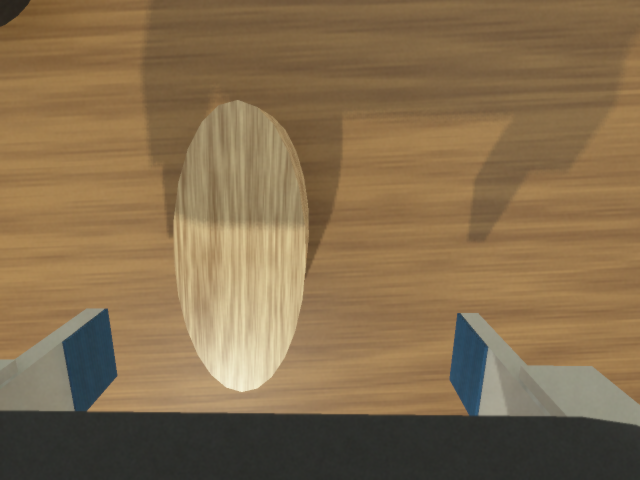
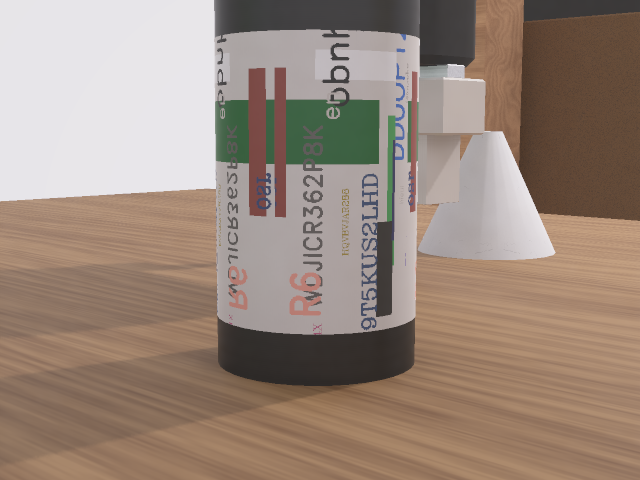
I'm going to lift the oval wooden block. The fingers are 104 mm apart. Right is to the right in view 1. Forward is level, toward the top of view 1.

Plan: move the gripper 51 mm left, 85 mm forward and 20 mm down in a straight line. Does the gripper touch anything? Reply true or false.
true
